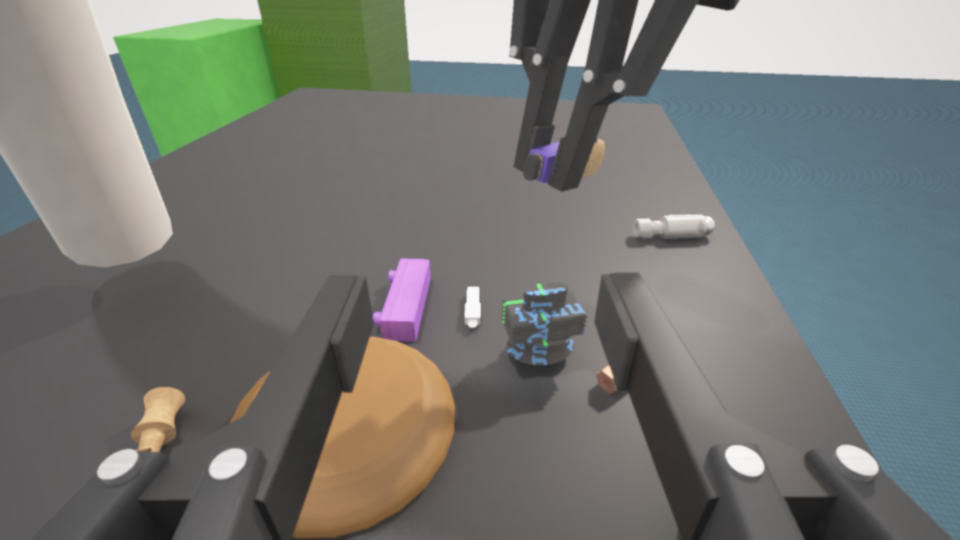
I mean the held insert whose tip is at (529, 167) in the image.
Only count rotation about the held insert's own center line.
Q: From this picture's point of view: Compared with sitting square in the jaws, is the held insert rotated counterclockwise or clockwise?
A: counterclockwise
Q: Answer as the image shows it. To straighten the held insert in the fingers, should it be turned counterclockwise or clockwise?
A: clockwise
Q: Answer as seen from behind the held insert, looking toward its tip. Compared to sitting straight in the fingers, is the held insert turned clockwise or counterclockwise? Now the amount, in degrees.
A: clockwise, 4 degrees
